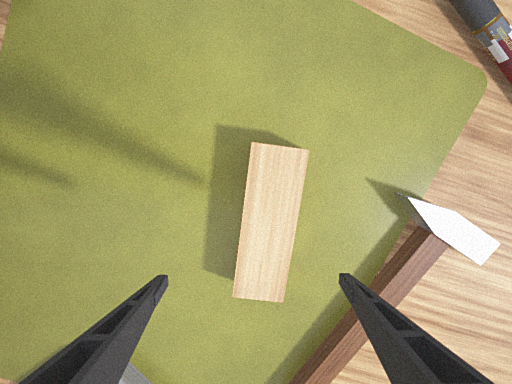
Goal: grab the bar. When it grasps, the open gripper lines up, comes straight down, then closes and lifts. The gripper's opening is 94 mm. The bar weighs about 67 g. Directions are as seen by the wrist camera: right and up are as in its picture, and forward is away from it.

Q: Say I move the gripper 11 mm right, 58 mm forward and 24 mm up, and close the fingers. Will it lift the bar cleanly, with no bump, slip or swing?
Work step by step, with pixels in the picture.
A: Open fingertips: (207, 222) and (328, 221)
Their height above the table: 12 mm
Way in: clear.
The fingers overlap it by 11 mm from their tips.
Width at the pads: 41 mm
Once gripped, the pads press on it about 5° from head-on.
Weight: about 67 g
Center of mass: (267, 223), 1 mm horizontally from the middle of where it's gripped
The pads can hold that.
Answer: Yes.

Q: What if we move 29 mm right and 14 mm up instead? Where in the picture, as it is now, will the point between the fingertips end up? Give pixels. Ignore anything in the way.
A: (306, 252)

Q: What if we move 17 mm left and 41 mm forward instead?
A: (230, 259)

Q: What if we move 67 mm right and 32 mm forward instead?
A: (353, 262)

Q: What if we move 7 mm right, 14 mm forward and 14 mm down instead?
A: (265, 294)

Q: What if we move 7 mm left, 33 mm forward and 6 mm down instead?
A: (243, 271)

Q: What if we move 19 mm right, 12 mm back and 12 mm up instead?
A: (292, 264)

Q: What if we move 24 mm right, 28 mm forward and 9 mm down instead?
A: (290, 278)

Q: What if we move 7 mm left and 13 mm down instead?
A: (241, 302)
